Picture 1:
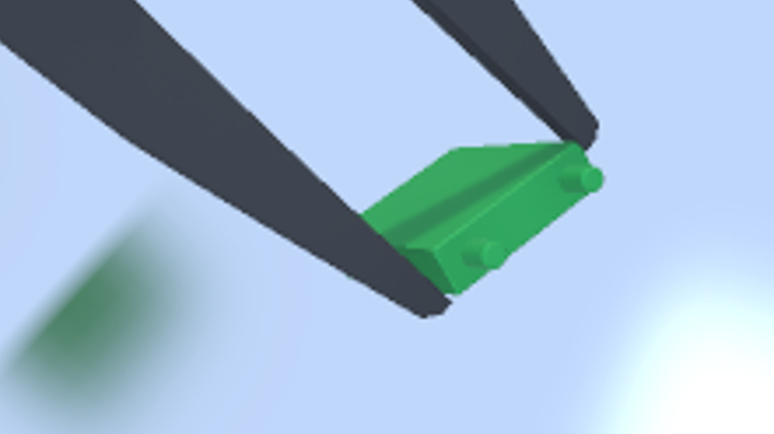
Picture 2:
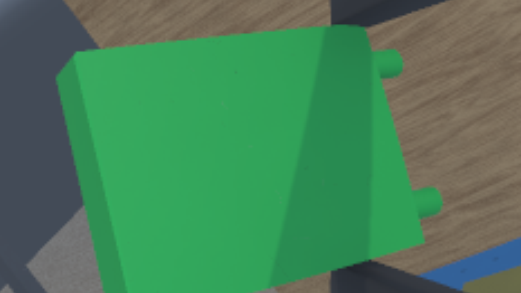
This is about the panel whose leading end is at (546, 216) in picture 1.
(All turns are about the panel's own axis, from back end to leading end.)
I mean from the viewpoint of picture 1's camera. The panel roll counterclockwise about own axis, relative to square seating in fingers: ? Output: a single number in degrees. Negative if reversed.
-14.5
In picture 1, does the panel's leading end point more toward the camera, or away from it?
toward
